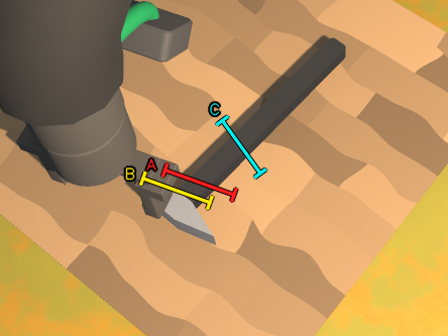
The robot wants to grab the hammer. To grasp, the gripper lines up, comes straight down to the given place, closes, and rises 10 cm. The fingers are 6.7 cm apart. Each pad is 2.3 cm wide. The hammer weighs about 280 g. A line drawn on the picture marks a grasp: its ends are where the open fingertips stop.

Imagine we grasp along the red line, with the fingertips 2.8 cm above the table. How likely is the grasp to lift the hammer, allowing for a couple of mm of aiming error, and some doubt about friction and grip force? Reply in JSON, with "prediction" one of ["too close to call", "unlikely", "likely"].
{"prediction": "unlikely"}
